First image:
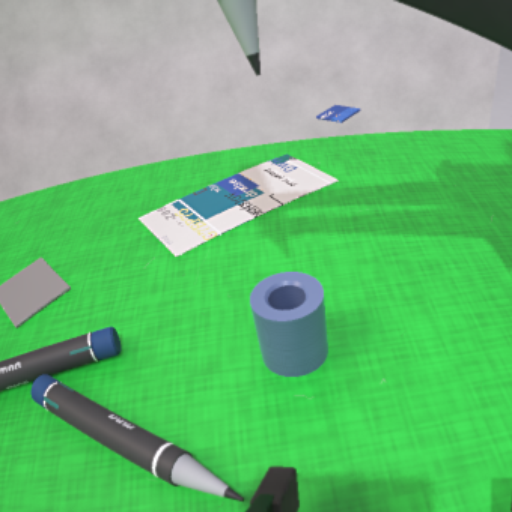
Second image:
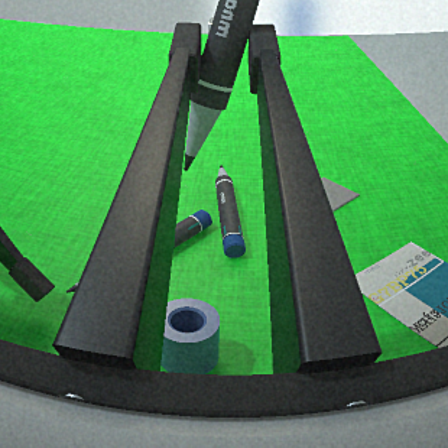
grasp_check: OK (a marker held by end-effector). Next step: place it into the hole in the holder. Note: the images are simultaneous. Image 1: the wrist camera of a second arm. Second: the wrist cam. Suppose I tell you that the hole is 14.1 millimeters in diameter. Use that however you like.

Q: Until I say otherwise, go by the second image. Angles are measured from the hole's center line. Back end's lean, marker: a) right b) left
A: a
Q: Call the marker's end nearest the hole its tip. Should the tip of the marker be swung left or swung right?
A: It should be swung right.
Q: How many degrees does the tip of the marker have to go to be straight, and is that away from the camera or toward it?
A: 8.5°, away from the camera
